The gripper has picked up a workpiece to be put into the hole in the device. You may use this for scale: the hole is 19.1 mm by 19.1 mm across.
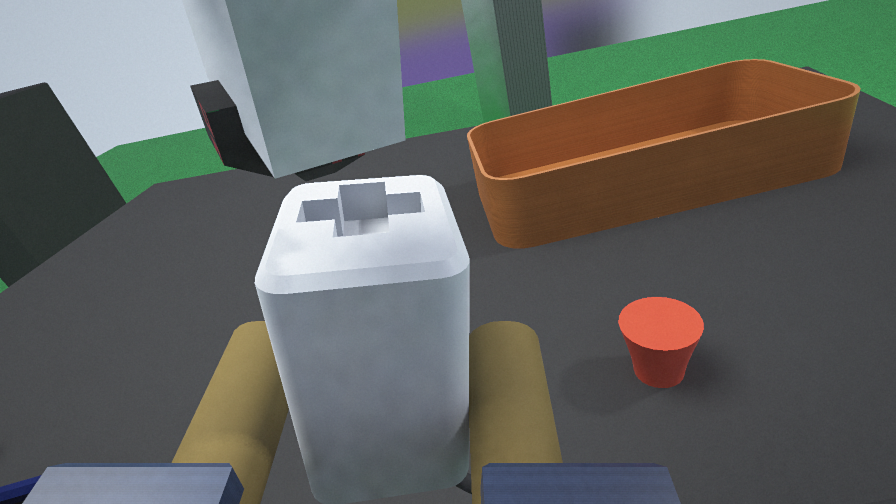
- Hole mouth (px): [361, 206]
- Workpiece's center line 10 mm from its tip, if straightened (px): [292, 73]
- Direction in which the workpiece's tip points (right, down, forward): [0.00, 0.75, 0.66]

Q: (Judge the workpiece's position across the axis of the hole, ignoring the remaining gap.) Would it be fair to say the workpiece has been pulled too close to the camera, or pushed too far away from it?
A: pulled

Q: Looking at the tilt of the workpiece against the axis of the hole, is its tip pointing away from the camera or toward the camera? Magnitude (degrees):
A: Away, 11 deg

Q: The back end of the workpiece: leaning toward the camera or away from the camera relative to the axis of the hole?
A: Toward
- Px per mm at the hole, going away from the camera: 2.7
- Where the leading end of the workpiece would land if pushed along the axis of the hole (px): [322, 245]
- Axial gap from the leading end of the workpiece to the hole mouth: 1.19 cm
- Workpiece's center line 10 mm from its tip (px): [289, 78]
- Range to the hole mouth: 7.6 cm

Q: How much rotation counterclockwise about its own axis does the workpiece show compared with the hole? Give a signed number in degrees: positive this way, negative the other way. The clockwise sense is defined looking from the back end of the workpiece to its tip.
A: 24

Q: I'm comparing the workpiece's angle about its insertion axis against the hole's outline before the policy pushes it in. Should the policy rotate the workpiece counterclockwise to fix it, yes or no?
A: No.
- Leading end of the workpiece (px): [307, 160]
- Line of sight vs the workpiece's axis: 61 deg

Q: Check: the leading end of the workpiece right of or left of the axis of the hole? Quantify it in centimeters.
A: Left, 0.63 cm

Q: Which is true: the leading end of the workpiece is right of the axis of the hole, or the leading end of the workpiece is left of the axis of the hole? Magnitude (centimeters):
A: Left, 0.63 cm
